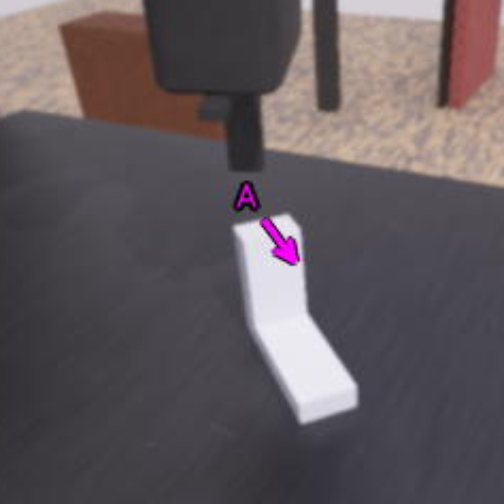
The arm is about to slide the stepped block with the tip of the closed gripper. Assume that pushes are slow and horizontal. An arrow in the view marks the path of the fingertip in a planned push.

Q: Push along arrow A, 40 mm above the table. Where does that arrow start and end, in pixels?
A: From (265, 221) to (293, 259)

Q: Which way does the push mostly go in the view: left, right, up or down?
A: down

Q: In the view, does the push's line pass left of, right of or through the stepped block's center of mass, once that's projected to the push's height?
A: Right of it

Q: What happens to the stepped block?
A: It slides, and turns clockwise by about 10° (seen from above).
